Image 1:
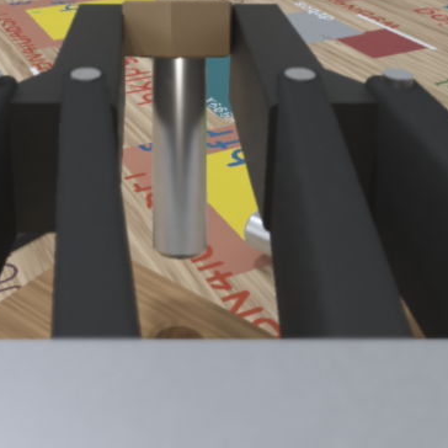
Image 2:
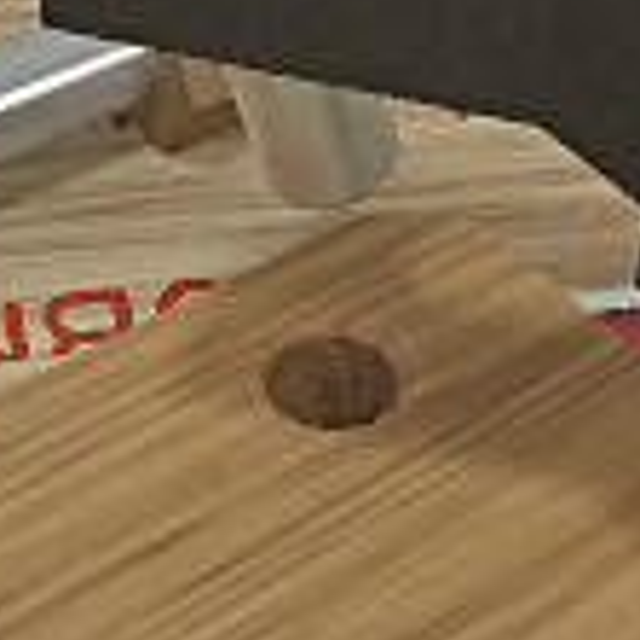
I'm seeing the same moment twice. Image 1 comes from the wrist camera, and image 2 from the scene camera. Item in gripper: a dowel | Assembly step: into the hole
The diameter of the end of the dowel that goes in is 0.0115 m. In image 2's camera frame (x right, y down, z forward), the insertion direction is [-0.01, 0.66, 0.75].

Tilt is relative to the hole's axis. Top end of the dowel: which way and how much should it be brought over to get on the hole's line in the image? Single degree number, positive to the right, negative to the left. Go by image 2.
18°
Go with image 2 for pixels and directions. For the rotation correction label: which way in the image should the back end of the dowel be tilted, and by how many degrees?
Right, 18°
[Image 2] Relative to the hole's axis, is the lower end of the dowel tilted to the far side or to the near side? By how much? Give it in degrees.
near side, 3 degrees
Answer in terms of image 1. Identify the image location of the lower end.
[179, 252]
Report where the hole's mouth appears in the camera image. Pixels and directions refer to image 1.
[179, 341]
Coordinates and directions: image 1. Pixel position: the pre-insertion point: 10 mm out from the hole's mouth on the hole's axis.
[180, 303]
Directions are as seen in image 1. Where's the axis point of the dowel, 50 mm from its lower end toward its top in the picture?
[178, 14]
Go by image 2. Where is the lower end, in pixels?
[337, 176]
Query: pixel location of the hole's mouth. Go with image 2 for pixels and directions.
[331, 372]
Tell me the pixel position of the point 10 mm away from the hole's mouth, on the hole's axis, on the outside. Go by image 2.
[337, 288]
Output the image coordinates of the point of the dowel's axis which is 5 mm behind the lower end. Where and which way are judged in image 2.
[321, 126]
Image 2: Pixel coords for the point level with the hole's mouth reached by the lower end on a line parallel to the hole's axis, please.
[323, 373]
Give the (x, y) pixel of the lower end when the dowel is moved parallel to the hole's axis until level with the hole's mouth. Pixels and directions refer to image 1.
[178, 339]
